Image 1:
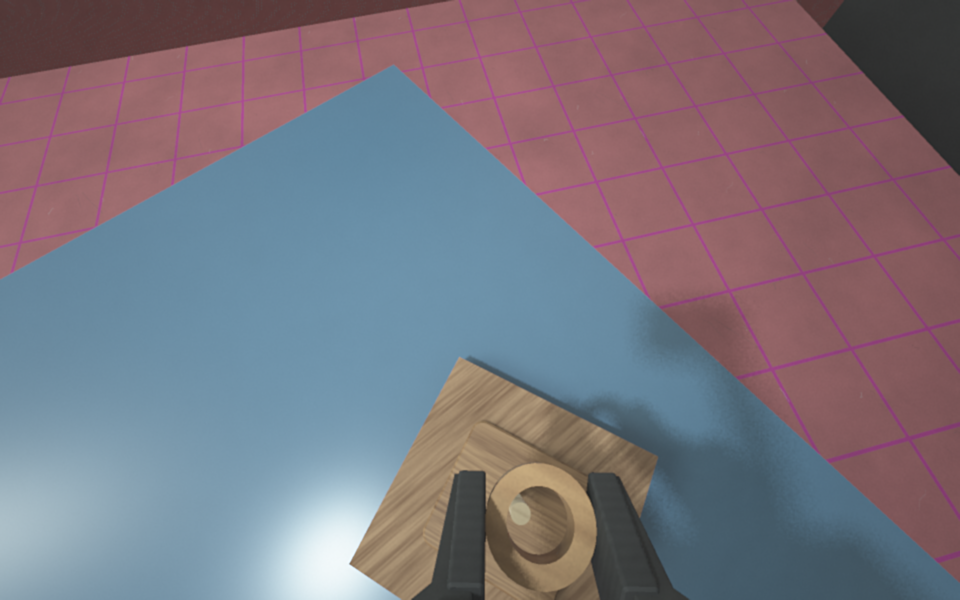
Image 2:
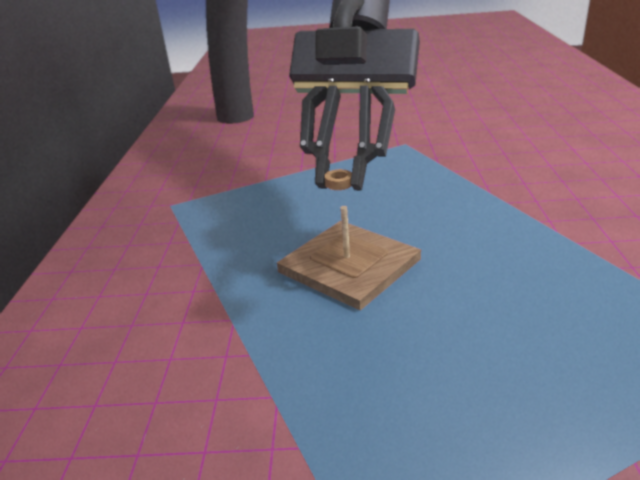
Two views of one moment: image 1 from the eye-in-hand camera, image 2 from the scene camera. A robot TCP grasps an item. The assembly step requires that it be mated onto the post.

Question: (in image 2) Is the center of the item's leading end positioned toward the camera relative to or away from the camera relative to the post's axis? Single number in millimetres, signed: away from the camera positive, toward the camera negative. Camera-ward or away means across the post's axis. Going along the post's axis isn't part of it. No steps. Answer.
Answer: -1.7
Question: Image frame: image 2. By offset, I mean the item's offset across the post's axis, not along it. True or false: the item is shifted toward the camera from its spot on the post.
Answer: True
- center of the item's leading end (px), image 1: (536, 517)
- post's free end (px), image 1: (520, 513)
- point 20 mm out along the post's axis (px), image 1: (526, 525)
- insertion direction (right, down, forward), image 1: [0.02, 0.39, 0.92]
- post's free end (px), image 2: (343, 207)
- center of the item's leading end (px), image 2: (339, 184)
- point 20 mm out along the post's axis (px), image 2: (342, 188)
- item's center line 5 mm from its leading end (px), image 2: (339, 179)
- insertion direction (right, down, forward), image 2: [0.07, 0.84, 0.53]
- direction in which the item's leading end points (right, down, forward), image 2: [0.06, 0.84, 0.54]
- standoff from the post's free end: 24.8 mm
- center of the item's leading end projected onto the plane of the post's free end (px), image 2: (340, 208)
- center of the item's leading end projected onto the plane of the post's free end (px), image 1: (527, 504)
